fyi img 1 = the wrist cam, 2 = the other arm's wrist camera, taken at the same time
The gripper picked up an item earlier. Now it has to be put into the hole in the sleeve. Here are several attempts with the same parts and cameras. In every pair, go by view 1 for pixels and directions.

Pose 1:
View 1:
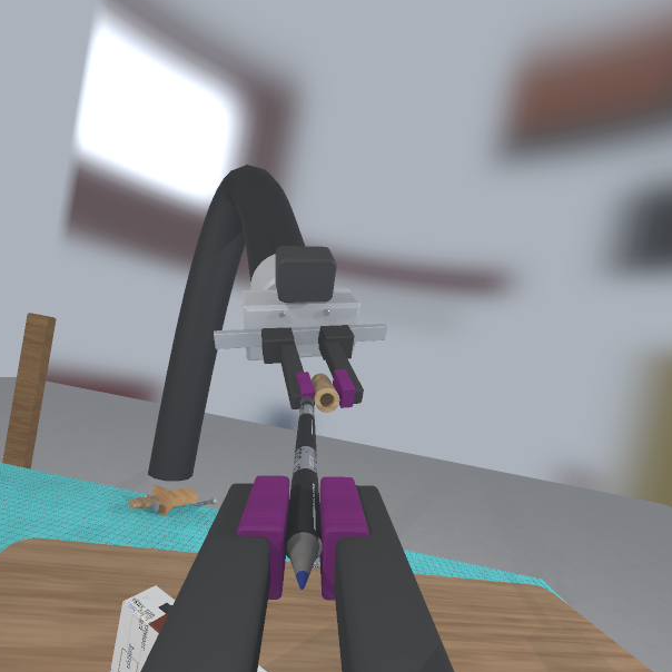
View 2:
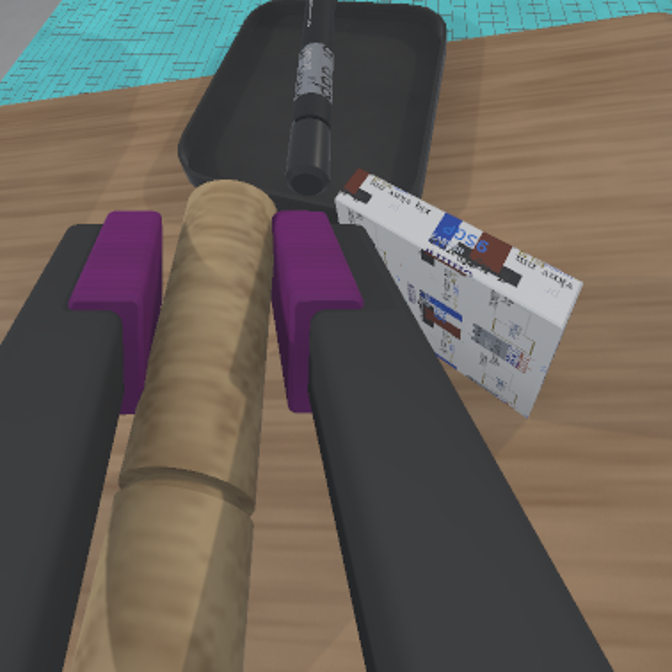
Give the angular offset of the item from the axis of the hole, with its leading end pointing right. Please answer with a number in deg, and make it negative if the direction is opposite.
2
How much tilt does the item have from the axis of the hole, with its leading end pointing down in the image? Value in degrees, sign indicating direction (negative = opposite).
1
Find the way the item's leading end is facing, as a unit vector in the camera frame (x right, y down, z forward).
[-0.03, -0.17, 0.98]
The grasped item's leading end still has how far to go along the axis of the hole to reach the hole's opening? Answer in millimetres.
5.8 mm

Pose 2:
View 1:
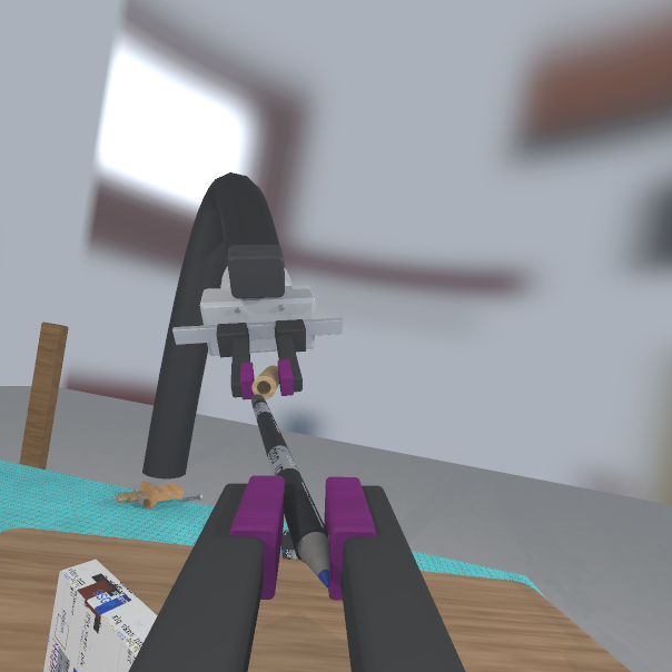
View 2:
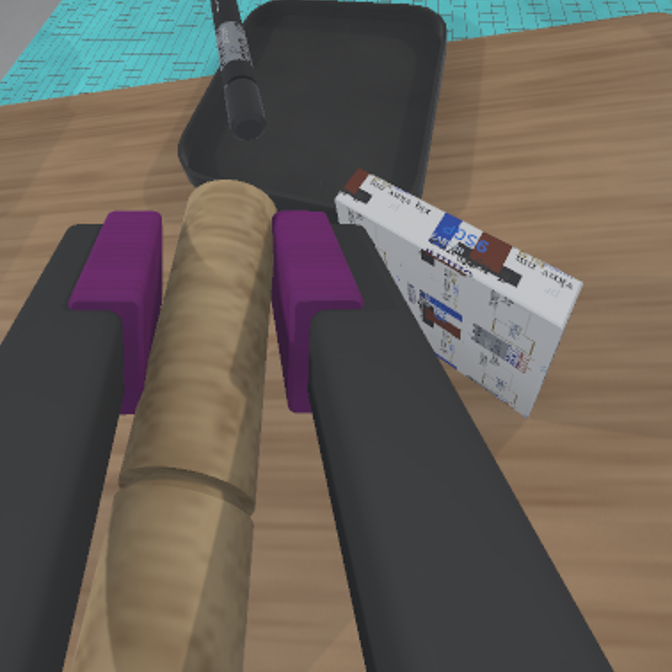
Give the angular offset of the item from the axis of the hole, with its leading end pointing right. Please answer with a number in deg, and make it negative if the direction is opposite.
-13
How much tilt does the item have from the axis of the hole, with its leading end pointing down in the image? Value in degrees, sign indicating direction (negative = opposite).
-1
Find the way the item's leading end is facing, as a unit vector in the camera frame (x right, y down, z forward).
[-0.26, -0.19, 0.95]
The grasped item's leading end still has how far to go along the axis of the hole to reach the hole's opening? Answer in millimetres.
21.4 mm

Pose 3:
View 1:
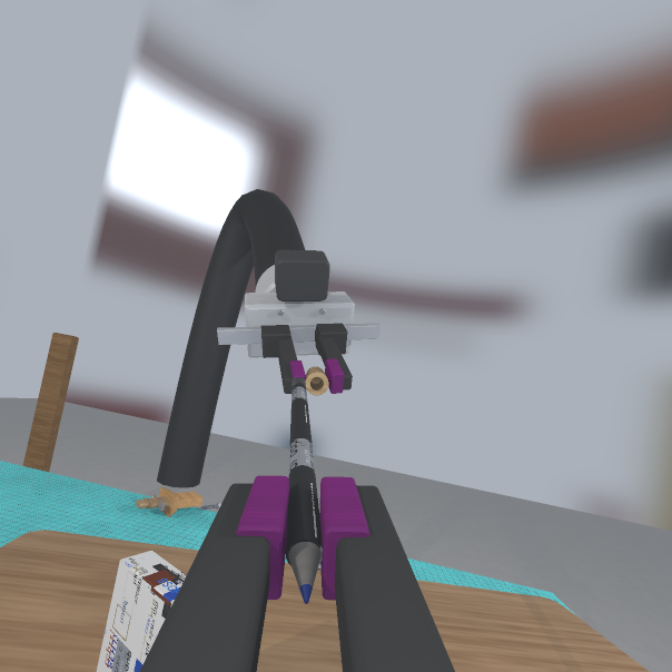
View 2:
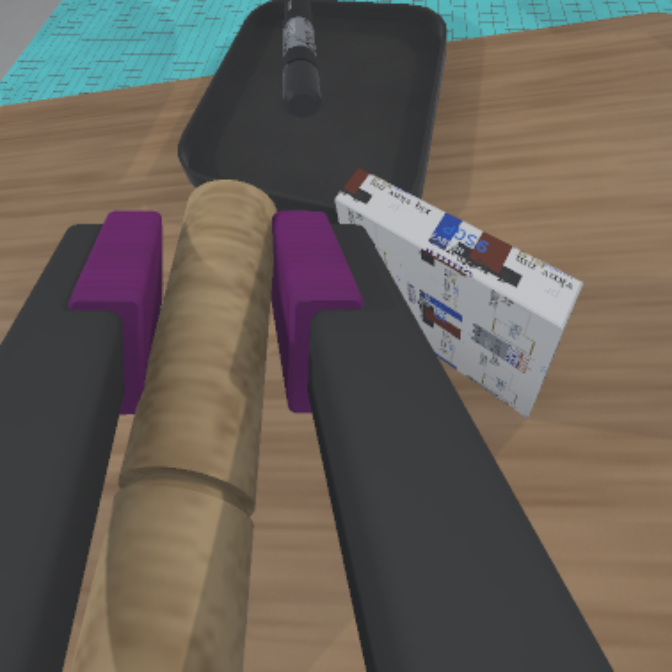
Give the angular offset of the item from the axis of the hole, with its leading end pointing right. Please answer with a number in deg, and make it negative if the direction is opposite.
-2
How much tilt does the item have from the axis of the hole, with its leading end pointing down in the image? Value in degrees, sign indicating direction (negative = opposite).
-9
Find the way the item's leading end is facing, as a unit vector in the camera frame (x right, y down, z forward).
[-0.07, -0.27, 0.96]
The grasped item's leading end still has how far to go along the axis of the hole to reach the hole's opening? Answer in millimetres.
22.4 mm
